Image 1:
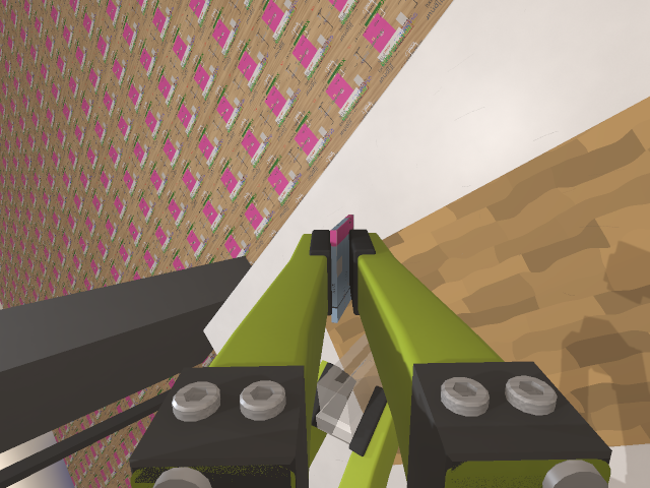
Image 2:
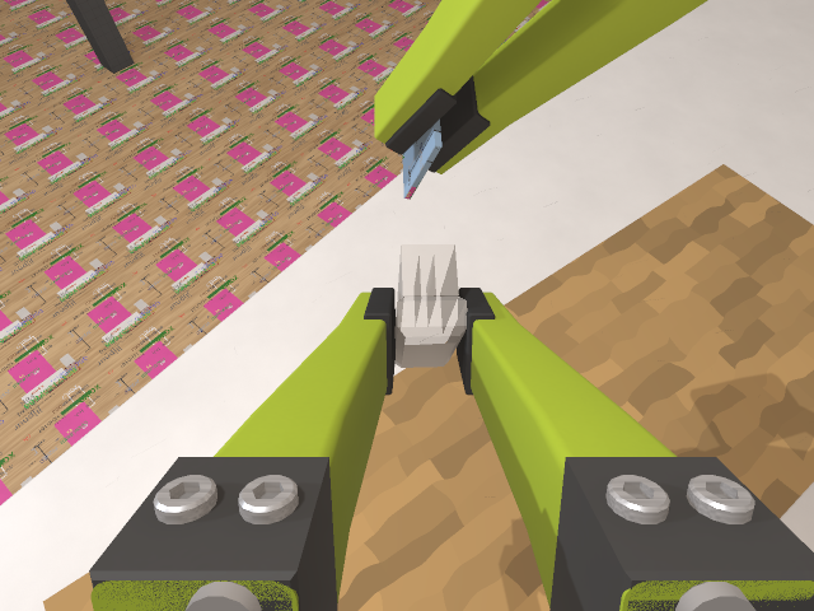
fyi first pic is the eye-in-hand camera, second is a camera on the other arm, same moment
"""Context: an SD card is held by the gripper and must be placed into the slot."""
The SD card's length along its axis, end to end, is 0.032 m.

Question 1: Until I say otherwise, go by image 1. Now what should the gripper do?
Swing the SD card's tail end 4.9° left and 5.8° closer to the camera, pivoting on its leading end. Roll it 19.0° clockwise, as seen from its tail end. Move the SD card 2.9 mm right and 5.0 mm farther from the camera. Then push it straight in.

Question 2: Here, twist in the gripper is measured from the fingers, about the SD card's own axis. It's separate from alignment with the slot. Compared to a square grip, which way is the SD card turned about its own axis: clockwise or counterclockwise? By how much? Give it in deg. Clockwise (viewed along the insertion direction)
Clockwise, 17.0°

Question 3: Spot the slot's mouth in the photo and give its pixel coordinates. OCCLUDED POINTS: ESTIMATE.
(356, 361)

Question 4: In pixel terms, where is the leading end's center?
(343, 307)

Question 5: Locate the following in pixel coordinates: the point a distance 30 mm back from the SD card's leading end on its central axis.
(343, 227)

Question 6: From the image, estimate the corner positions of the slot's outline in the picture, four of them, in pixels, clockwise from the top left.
(368, 342), (376, 345), (342, 383), (334, 380)

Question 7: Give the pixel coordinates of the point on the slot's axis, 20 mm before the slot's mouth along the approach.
(352, 319)

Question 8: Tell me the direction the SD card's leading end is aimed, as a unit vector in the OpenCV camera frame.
[0.02, 0.96, 0.29]

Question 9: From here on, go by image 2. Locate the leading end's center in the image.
(421, 174)

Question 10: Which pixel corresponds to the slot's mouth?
(422, 272)

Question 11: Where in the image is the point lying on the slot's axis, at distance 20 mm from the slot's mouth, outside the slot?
(419, 210)

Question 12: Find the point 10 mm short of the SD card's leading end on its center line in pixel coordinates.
(420, 149)

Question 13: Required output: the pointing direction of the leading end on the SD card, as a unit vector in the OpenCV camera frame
[0.04, 0.89, -0.45]

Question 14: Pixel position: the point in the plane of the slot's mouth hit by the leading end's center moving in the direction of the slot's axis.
(426, 263)

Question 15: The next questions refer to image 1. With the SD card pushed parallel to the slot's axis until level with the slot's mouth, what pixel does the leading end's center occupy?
(349, 370)

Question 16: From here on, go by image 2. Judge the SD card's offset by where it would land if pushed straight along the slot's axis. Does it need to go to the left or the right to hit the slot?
left

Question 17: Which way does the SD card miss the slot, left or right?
right
